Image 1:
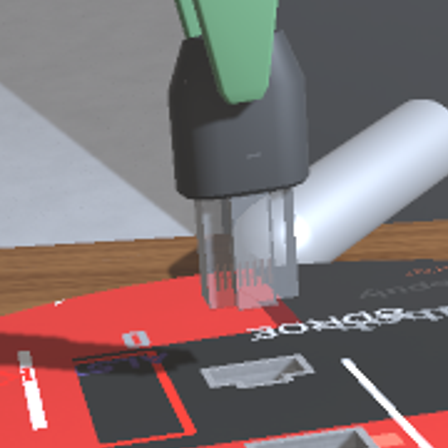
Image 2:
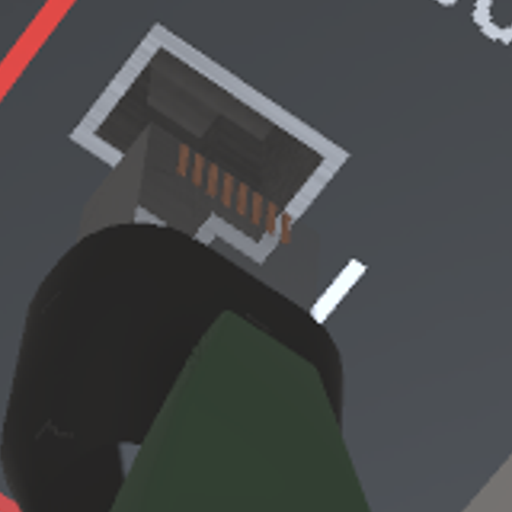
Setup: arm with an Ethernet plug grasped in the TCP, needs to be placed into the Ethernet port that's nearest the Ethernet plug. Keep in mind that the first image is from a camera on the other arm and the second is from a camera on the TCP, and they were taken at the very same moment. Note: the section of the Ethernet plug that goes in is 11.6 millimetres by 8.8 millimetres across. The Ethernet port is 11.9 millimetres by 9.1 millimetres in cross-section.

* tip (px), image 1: (249, 297)
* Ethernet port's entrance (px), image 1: (256, 370)
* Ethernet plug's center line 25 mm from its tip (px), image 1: (236, 107)
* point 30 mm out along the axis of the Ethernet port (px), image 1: (238, 147)
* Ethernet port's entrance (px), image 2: (209, 145)
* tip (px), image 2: (202, 218)
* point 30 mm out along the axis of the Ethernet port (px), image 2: (189, 383)
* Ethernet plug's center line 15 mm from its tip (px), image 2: (185, 349)
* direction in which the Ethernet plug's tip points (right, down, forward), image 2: [0.04, -0.51, 0.86]
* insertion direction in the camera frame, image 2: [0.02, -0.48, 0.88]
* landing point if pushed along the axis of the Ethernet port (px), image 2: (208, 144)
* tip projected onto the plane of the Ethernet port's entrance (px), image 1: (255, 371)

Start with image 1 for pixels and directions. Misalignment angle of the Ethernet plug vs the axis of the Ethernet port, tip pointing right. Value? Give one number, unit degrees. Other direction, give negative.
-0.8

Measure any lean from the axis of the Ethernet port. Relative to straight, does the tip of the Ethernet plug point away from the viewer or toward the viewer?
away

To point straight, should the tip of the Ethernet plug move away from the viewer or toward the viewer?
toward
